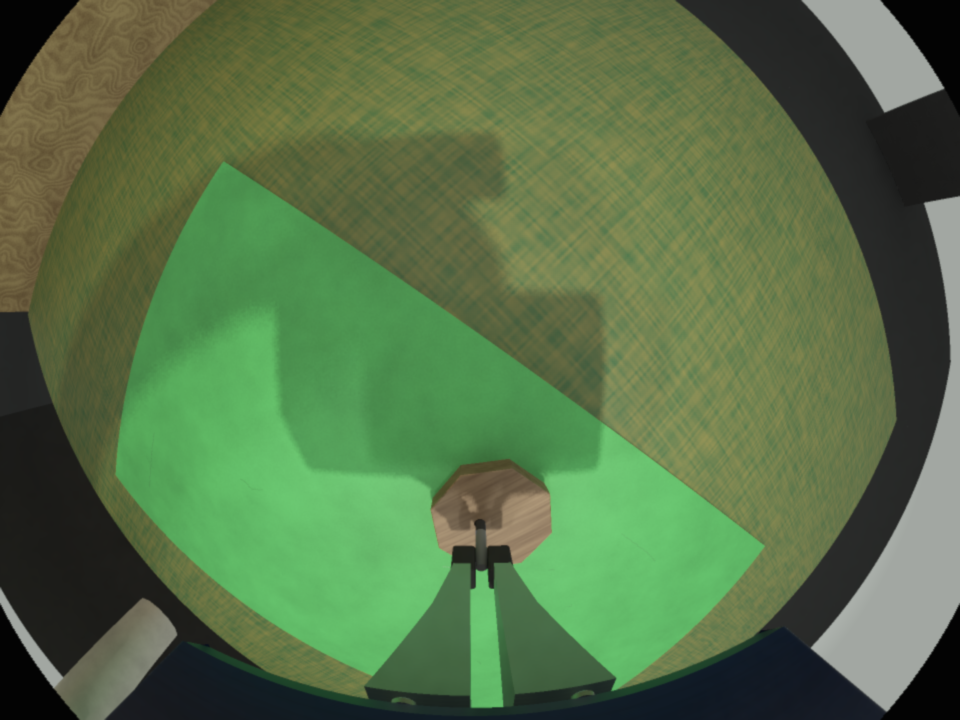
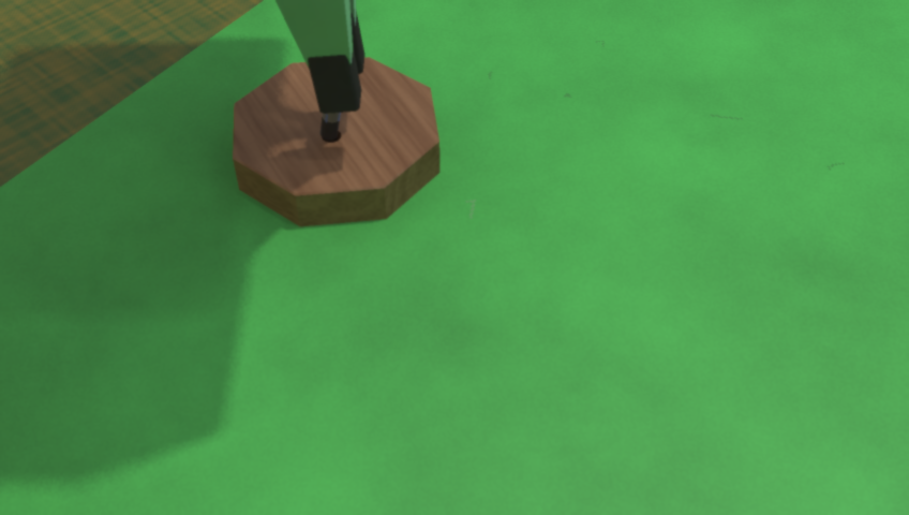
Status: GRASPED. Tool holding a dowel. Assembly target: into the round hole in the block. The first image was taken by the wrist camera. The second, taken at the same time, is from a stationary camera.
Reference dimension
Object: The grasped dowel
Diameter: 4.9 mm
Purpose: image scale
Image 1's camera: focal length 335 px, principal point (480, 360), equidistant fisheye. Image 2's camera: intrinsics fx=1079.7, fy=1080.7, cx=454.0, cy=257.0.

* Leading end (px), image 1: (480, 523)
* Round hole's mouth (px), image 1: (479, 523)
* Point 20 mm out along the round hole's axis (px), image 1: (481, 548)
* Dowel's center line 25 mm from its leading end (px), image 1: (481, 562)
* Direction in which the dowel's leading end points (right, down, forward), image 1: [-0.02, -0.27, 0.96]
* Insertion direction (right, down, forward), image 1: [-0.04, -0.09, 0.99]
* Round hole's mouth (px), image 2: (331, 136)
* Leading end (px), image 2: (328, 133)
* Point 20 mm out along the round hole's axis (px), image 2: (324, 78)
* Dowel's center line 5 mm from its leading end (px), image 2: (330, 120)
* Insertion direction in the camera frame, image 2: [0.00, 0.67, 0.74]
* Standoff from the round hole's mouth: 0.6 mm
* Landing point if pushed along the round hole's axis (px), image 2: (329, 135)
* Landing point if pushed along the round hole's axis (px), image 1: (480, 522)
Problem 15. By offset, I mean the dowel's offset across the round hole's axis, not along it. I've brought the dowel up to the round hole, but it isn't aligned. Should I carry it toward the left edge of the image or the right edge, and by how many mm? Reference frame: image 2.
The right edge, 0.7 mm
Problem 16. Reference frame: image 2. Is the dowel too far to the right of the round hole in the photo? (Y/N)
N
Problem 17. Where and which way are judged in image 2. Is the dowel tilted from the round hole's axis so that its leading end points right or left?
Left
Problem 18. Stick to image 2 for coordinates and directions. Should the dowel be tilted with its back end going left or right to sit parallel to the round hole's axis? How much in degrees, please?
Left, 10°
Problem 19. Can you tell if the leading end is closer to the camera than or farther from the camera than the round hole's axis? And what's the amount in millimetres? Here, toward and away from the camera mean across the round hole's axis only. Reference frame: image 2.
Farther, 0.4 mm
